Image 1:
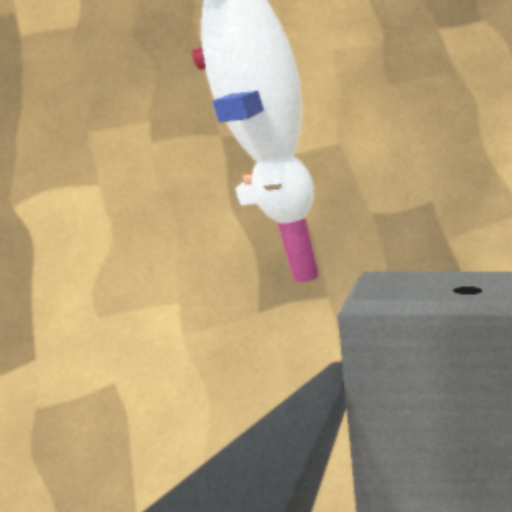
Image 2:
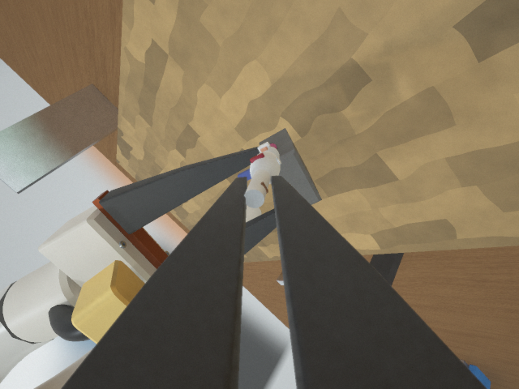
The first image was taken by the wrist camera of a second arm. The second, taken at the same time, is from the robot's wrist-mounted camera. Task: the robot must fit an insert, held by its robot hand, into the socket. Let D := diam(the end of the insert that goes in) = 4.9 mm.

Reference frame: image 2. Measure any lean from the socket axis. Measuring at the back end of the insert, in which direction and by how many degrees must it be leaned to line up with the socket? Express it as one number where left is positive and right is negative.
-9°
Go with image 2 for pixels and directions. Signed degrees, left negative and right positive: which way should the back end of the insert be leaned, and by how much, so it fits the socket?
+9°
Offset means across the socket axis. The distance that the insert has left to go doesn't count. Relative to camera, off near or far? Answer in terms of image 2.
Near
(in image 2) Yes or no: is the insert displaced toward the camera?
Yes
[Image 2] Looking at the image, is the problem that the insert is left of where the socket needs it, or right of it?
It's left of it.
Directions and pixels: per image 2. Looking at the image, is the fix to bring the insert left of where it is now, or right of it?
The fix is to bring it right.
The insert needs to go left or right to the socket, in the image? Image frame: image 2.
Right
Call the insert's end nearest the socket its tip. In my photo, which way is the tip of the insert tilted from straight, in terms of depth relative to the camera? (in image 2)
Away from the camera
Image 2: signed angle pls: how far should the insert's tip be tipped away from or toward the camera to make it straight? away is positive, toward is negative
-4°
